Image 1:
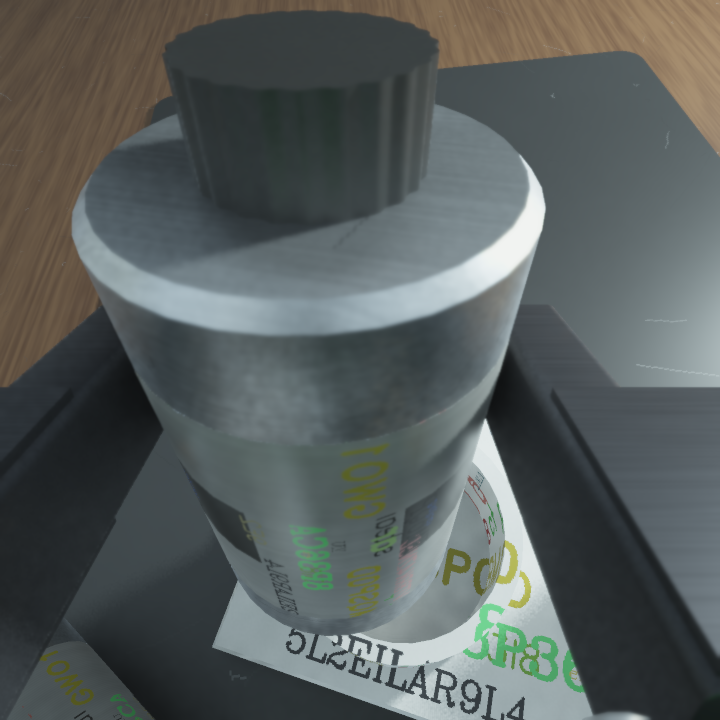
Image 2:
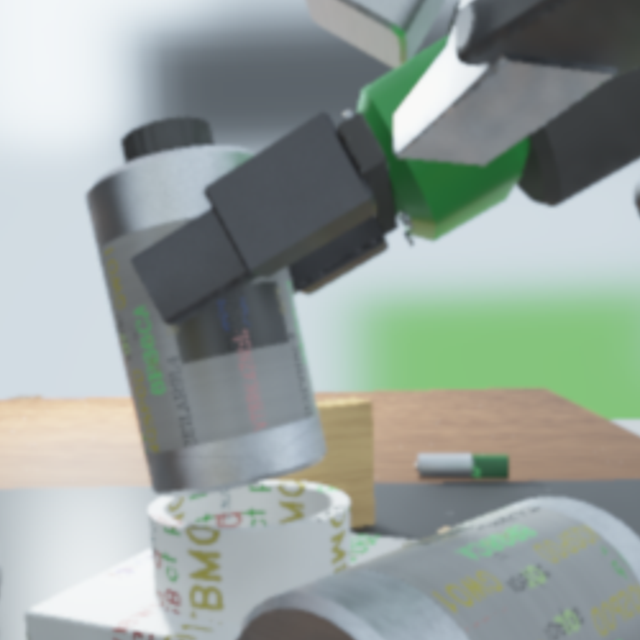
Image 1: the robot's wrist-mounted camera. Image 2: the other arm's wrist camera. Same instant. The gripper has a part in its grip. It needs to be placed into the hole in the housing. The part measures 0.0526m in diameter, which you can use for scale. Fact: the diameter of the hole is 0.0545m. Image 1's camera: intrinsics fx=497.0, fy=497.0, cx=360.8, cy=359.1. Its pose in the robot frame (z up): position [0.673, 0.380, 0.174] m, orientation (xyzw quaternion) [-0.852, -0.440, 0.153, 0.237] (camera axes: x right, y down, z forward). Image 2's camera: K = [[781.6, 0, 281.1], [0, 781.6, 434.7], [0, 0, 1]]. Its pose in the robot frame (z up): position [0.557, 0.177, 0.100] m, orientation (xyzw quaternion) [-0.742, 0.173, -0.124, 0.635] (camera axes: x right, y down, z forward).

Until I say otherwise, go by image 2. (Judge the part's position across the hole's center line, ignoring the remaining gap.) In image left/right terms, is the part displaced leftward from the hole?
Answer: Yes
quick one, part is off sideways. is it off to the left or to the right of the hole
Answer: to the left
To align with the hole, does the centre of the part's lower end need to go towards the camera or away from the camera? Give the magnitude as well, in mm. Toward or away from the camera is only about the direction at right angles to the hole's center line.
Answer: Away, 15 mm
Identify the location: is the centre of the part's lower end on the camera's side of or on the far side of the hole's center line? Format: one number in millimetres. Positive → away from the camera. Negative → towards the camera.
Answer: -15
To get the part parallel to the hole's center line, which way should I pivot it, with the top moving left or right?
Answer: Right
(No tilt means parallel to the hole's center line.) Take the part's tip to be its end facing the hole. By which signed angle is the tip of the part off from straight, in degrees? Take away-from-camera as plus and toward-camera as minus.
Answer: -5.4°
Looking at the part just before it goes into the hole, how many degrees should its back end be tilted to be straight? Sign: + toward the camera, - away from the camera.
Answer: +5.4°
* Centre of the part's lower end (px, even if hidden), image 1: (338, 518)
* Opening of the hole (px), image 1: (399, 525)
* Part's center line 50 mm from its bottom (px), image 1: (328, 385)
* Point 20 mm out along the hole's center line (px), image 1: (400, 502)
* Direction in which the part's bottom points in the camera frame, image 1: [0.00, 0.69, 0.72]
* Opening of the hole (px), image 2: (249, 503)
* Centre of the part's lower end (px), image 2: (241, 476)
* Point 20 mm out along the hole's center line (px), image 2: (246, 441)
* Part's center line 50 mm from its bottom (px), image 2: (204, 309)
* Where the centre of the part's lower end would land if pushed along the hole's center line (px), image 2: (243, 515)
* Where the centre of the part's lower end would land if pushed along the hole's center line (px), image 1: (342, 531)
